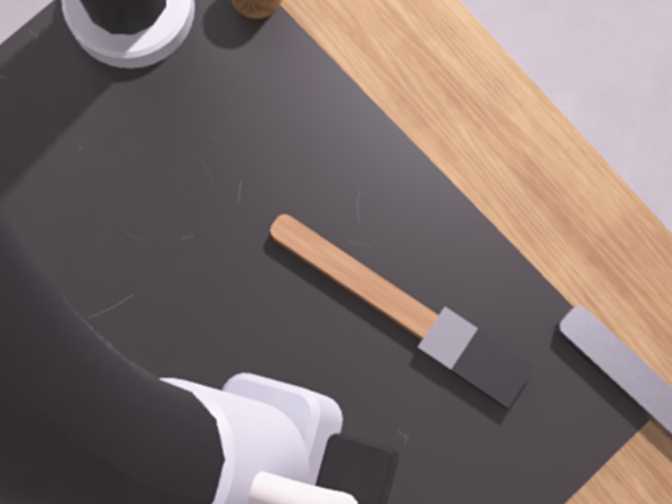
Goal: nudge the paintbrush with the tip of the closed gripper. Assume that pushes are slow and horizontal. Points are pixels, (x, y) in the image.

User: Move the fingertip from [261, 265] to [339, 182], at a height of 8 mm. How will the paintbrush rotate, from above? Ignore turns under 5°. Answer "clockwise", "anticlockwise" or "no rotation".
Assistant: clockwise
